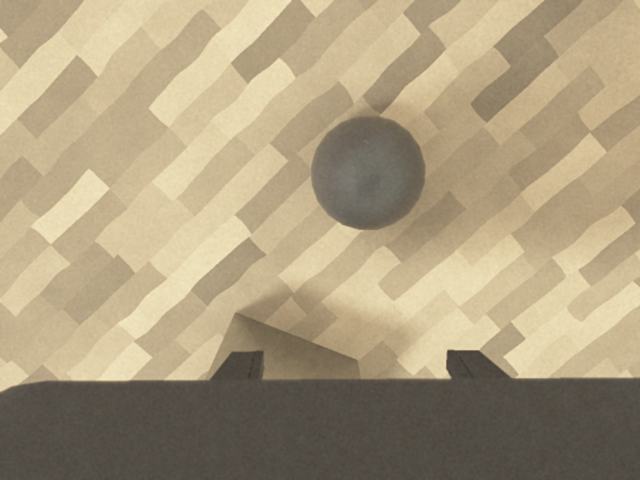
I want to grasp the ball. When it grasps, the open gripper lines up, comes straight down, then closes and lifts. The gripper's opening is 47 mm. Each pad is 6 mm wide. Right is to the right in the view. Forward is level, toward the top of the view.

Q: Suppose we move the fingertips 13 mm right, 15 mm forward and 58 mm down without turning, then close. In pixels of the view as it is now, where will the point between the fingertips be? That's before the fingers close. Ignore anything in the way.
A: (378, 249)

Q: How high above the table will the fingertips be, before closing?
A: 27 mm

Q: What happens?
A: The fingers miss it, and close on air.
